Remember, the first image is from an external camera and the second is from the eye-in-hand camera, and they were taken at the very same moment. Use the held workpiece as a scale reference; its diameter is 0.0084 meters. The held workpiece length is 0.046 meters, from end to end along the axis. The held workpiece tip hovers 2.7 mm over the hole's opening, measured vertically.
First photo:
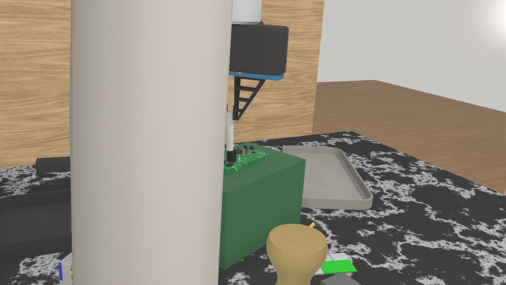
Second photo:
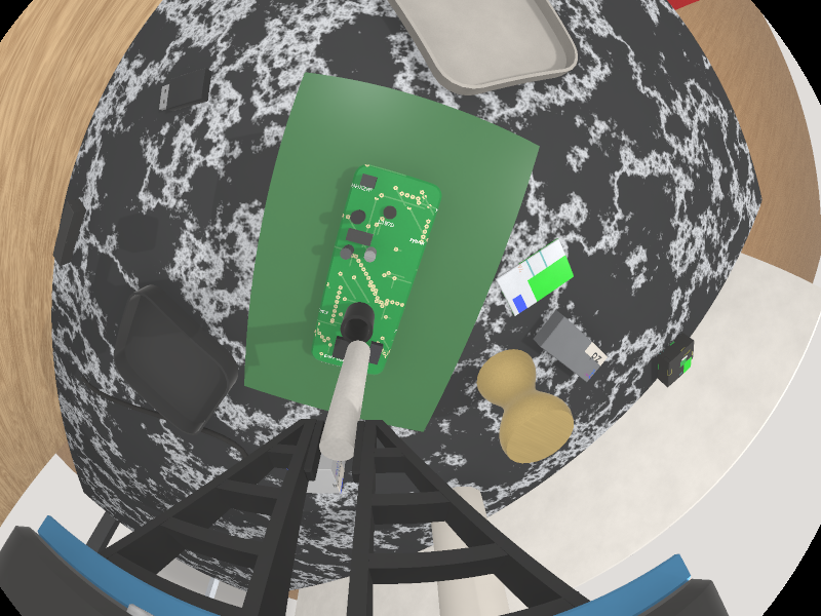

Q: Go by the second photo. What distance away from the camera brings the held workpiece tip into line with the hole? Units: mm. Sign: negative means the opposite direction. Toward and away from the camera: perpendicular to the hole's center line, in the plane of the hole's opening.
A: -7
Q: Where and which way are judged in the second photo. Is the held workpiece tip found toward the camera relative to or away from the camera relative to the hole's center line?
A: Away
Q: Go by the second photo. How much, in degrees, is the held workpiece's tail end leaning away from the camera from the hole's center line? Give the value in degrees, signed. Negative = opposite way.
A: 1.2
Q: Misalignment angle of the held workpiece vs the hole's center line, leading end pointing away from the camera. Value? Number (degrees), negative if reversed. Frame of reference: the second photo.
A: -1.2
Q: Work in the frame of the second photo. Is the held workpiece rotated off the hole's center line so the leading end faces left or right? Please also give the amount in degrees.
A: Right, 1.4 deg
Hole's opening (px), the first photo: (231, 150)
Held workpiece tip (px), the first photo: (229, 149)
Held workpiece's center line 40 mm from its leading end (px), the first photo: (230, 116)
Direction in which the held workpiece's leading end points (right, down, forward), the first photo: [-0.02, 0.95, 0.30]
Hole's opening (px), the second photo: (356, 330)
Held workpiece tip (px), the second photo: (358, 350)
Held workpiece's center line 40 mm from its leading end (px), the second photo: (340, 431)
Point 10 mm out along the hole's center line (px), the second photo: (353, 343)
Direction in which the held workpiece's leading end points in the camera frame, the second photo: [0.02, -0.39, 0.92]
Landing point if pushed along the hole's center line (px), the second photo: (359, 347)
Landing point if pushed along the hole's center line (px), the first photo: (229, 152)
